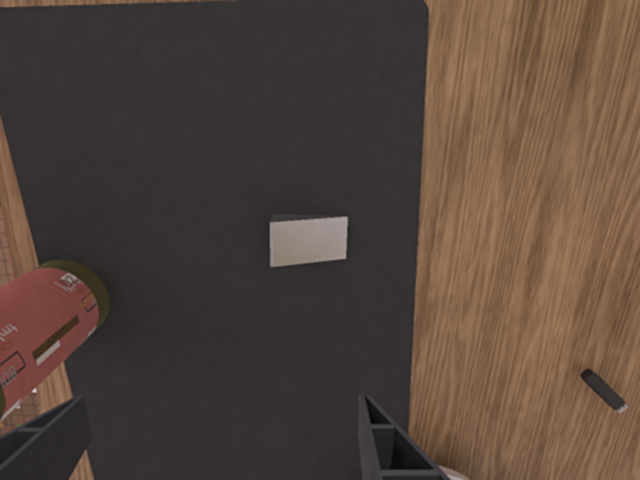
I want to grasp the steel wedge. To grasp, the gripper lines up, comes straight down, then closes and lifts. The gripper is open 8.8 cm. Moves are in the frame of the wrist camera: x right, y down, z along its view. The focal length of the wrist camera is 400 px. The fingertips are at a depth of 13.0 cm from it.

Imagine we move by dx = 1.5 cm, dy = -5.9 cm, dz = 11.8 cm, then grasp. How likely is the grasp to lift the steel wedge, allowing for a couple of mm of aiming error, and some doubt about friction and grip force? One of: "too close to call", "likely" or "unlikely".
unlikely

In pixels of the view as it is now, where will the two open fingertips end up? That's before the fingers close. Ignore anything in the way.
(223, 237) and (364, 236)

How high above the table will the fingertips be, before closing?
2.0 cm
